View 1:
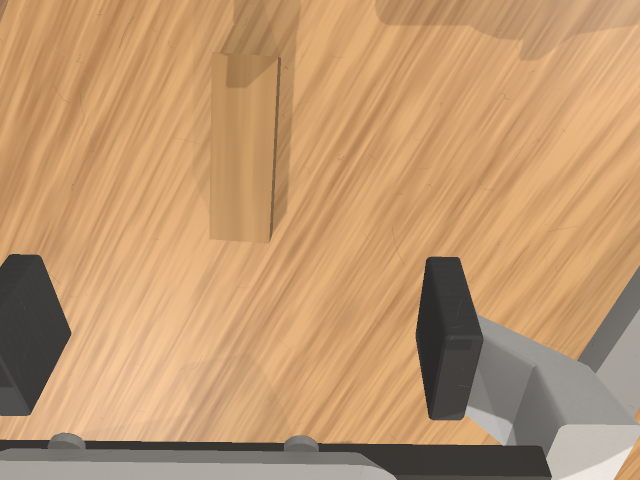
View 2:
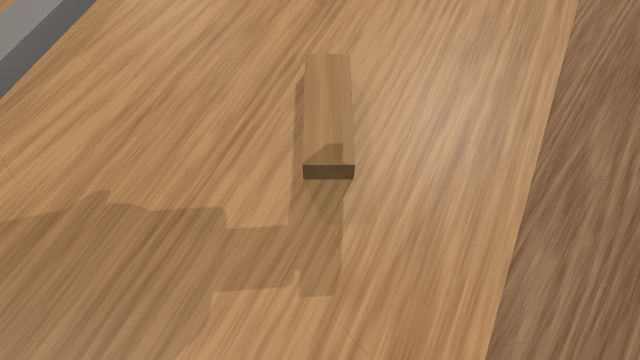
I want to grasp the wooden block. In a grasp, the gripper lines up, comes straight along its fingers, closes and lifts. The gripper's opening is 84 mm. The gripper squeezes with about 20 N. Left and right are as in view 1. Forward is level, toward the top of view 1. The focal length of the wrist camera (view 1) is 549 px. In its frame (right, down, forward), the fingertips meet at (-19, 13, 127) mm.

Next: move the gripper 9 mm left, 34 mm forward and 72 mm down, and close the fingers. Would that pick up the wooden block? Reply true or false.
false

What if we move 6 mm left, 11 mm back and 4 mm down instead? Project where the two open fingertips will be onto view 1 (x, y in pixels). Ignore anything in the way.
(50, 331) and (391, 334)

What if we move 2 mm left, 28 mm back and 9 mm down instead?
(82, 380) and (401, 383)

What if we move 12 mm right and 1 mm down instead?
(111, 294) and (470, 296)

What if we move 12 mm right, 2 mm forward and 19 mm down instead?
(137, 262) and (455, 264)

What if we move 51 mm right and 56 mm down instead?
(291, 230) and (548, 231)

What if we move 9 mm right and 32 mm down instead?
(141, 252) and (433, 254)
